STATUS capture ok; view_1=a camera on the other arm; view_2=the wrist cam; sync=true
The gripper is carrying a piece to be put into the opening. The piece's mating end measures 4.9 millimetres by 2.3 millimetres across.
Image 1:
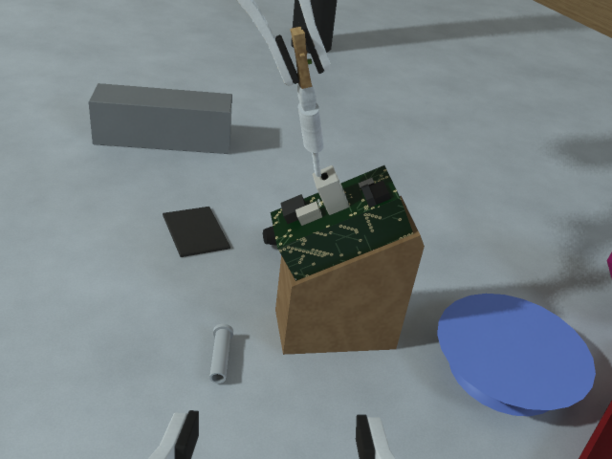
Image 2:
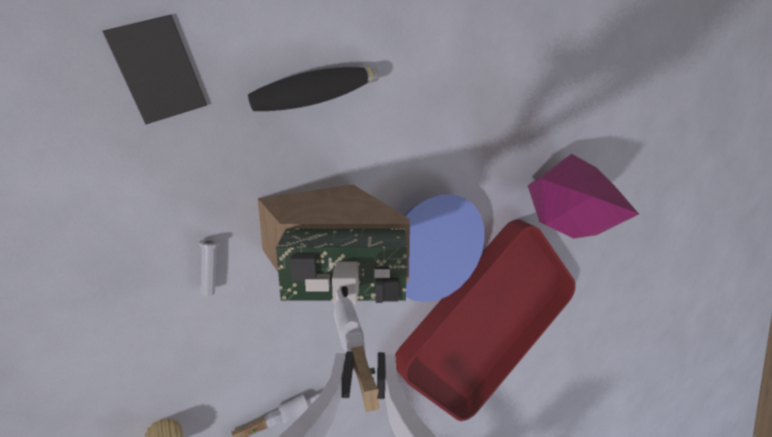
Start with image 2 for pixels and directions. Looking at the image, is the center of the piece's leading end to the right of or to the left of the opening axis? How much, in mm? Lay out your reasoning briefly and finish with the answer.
Tip at (338, 294), opening at (344, 291)
Gap along the axis ≈ 2.3 mm
Pushed straight in, it lands at (339, 291)
Its miss has a component of 5.3 px to the left
Scale that way ≈ 2.37 px/mm
Offset = 5.3 / 2.37 = 2.2 mm
Answer: 2.2 mm left
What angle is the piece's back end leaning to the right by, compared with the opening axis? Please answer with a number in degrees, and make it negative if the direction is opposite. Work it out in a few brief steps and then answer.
Tip at (338, 294)
50 mm back along its center line: (362, 369)
If it were straight, that would be at (324, 372)
The difference has a component of 36.1 px to the right
At about 3.12 px/mm, that's 36.1 / 3.12 = 11.6 mm
Its back end leans asin(11.6 / 50) = 13° that way, so its tip points to the left
Answer: 13
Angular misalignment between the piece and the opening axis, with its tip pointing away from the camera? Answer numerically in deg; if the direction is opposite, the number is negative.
3
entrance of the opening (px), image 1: (324, 176)
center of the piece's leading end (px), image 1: (318, 174)
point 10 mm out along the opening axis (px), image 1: (316, 158)
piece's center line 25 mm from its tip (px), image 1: (310, 123)
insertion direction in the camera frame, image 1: [0.36, 0.71, 0.61]
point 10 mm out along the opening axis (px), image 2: (342, 304)
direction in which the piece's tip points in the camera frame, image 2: [-0.24, -0.34, 0.91]
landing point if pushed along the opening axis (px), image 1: (319, 178)
